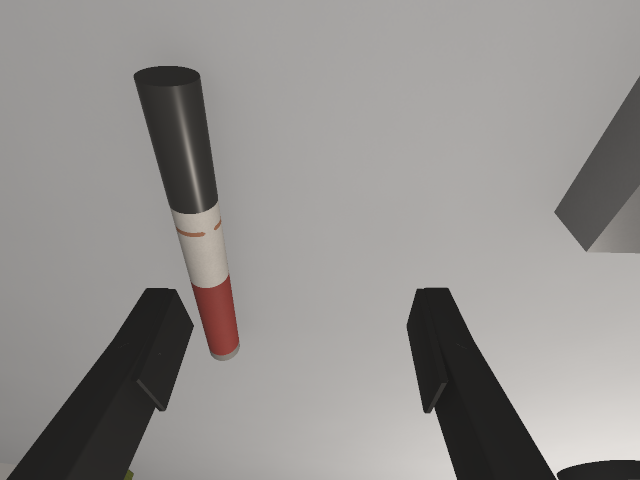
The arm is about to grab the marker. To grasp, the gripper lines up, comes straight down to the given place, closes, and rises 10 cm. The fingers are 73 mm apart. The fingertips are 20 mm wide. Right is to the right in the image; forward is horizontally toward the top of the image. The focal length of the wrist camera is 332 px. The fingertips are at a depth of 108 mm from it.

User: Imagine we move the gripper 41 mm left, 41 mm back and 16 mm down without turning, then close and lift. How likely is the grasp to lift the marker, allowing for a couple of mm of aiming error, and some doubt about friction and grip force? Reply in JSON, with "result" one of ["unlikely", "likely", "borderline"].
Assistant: {"result": "unlikely"}

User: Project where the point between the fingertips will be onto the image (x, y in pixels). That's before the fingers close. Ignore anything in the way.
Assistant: (211, 332)

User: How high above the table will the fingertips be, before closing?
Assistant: 21 mm
